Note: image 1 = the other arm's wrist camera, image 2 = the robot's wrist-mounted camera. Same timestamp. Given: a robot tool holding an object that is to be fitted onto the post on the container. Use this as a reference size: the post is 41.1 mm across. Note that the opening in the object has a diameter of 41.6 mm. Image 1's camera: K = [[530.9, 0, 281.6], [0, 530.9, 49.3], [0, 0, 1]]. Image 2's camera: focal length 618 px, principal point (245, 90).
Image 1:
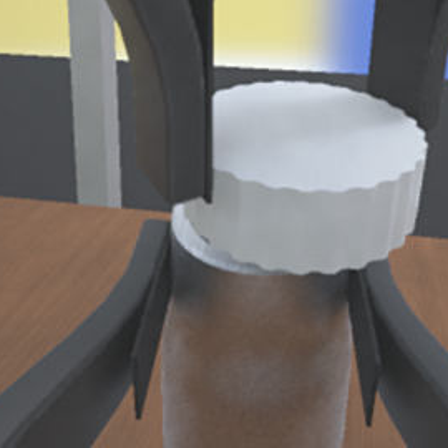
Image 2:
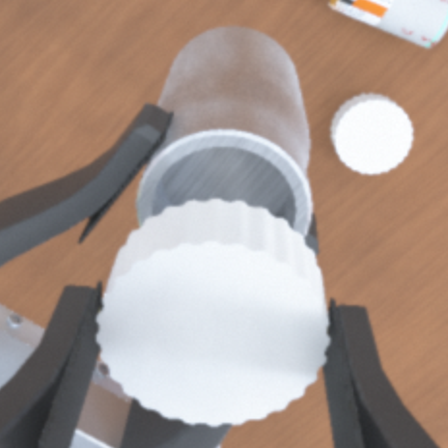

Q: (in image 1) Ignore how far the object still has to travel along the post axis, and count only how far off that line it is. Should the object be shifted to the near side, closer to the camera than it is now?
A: No
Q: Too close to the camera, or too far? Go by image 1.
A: Too close.
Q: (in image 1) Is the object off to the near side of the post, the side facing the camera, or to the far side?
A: near
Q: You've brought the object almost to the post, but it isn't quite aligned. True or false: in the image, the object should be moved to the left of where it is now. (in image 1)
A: True
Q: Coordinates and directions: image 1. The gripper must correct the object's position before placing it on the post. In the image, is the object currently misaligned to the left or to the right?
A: To the right
